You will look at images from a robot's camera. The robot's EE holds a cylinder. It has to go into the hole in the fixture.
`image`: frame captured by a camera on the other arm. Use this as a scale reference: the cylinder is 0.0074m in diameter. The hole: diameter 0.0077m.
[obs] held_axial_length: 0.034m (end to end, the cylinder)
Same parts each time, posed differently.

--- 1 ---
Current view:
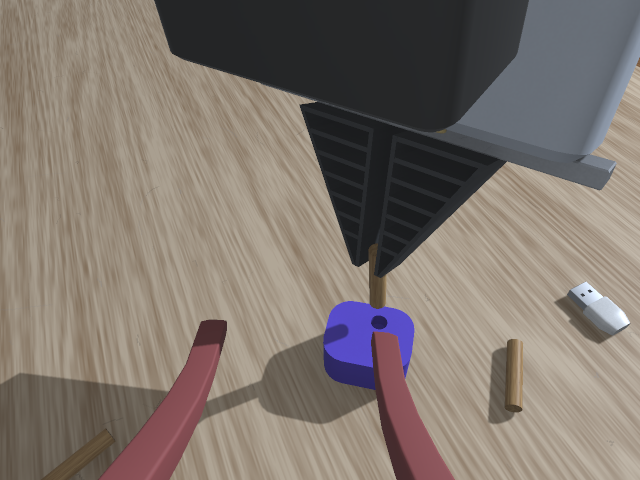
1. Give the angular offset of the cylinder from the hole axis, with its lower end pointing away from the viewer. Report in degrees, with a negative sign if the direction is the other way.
-2
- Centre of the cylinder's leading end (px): (377, 302)
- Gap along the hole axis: 11.5 mm

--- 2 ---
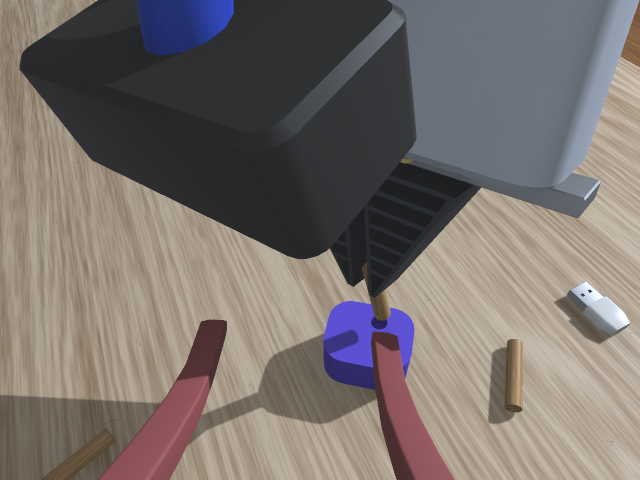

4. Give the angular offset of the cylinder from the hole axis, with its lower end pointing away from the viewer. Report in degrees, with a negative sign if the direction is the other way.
4
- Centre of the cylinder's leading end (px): (382, 313)
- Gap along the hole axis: 9.3 mm

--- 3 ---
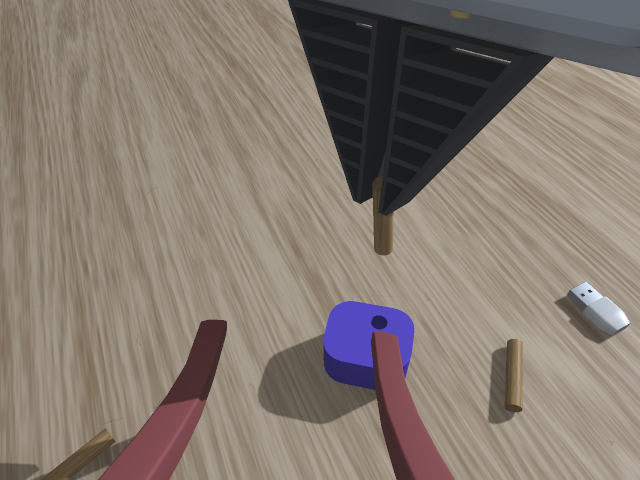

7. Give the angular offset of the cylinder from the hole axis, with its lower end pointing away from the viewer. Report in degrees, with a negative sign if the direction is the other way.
2
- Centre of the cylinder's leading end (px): (383, 248)
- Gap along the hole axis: 49.2 mm

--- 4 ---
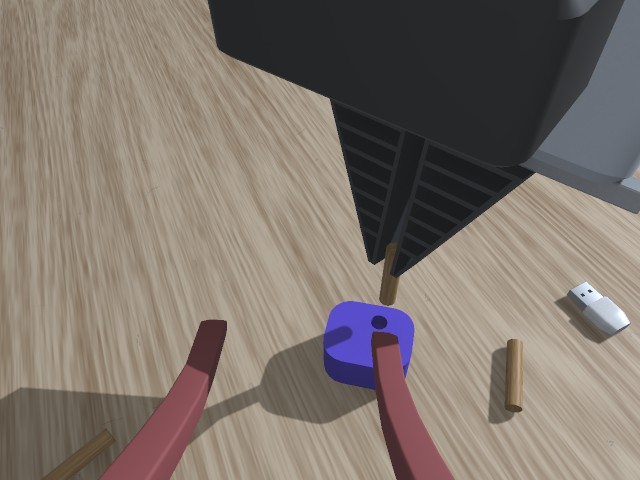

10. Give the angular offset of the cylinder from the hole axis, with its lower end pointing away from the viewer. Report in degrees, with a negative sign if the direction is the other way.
0
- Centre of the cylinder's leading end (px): (387, 298)
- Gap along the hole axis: 13.5 mm

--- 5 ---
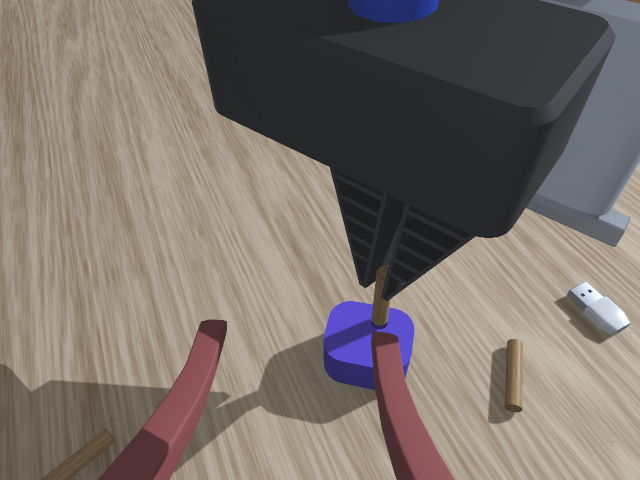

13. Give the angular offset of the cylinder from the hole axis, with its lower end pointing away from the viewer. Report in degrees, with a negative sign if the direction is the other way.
0
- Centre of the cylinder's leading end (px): (379, 318)
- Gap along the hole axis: 3.1 mm

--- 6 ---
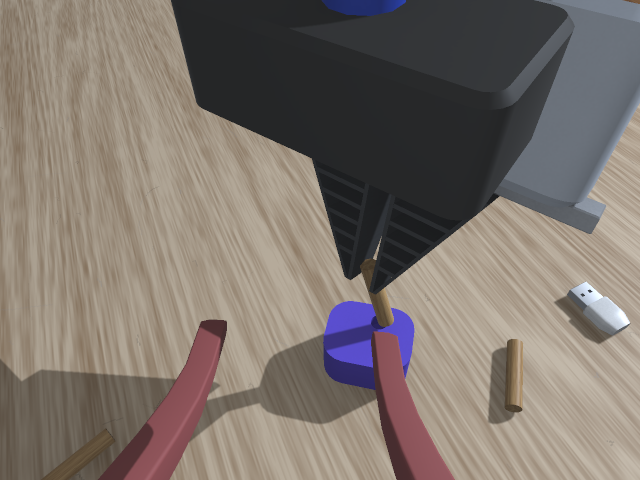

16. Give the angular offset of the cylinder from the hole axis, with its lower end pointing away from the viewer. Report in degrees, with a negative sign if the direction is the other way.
-9
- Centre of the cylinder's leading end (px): (386, 320)
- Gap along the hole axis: 4.2 mm

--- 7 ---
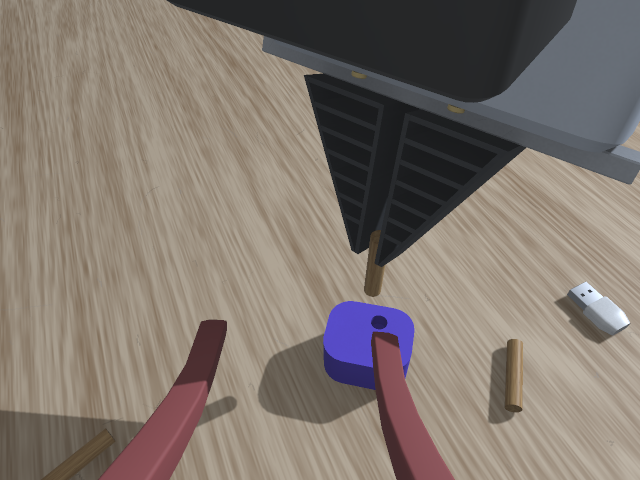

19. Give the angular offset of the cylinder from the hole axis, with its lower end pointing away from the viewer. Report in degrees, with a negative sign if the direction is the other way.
1
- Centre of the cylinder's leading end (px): (372, 289)
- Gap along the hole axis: 23.6 mm

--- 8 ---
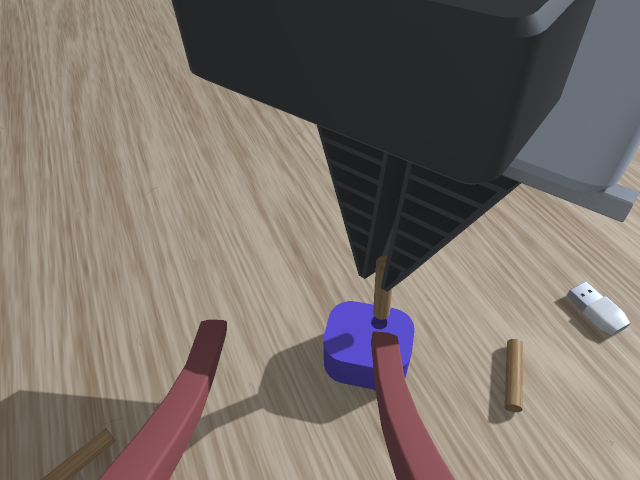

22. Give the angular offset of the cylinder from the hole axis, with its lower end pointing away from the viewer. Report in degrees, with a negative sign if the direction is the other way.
-1
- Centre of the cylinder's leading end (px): (381, 312)
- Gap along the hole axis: 10.9 mm
